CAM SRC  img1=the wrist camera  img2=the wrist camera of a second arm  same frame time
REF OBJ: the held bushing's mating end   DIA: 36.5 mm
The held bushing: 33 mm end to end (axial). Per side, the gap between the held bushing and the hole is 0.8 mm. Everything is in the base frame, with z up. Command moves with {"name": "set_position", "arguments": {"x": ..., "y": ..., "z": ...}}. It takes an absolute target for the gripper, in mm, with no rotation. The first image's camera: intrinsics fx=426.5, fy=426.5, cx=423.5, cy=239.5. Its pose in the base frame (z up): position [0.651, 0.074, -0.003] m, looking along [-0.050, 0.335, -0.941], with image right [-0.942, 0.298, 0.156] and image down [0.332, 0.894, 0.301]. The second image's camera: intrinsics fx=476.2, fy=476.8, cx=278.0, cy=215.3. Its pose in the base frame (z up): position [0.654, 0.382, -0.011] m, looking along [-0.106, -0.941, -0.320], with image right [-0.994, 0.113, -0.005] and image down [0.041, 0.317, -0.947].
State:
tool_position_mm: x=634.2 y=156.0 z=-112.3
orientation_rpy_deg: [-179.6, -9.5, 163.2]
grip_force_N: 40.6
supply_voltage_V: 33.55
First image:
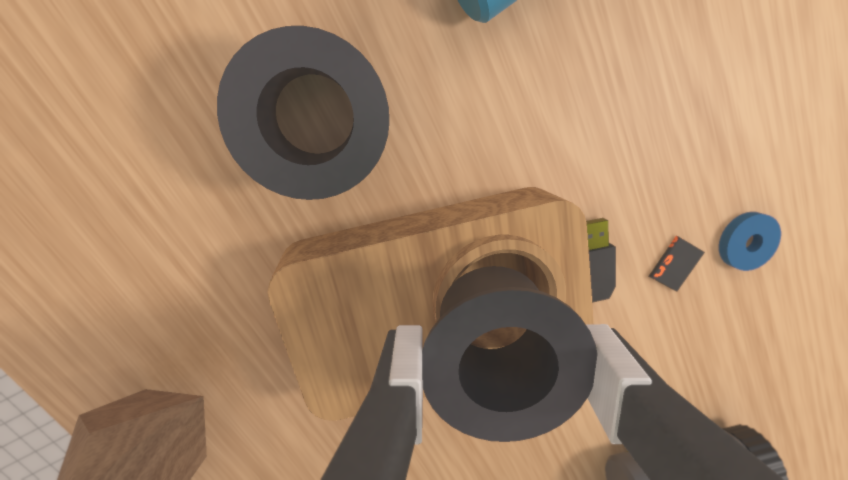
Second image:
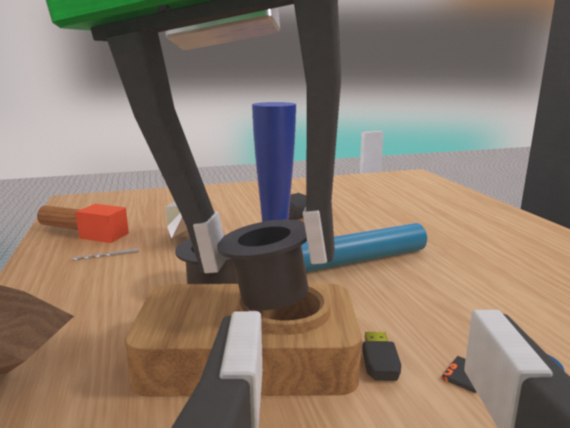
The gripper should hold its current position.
{"name": "set_position", "arguments": {"x": 634.2, "y": 156.0, "z": -112.3}}
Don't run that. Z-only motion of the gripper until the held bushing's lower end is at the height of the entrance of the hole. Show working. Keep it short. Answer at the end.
Now at x=634.2 y=156.0 z=-112.3
Move by x=0.0 y=0.0 z=-4.5
x: 634.2 + 0.0 = 634.2
y: 156.0 + 0.0 = 156.0
z: -112.3 - 4.5 = -116.8
Answer: {"name": "set_position", "arguments": {"x": 634.2, "y": 156.0, "z": -116.8}}
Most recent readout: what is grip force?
40.6 N
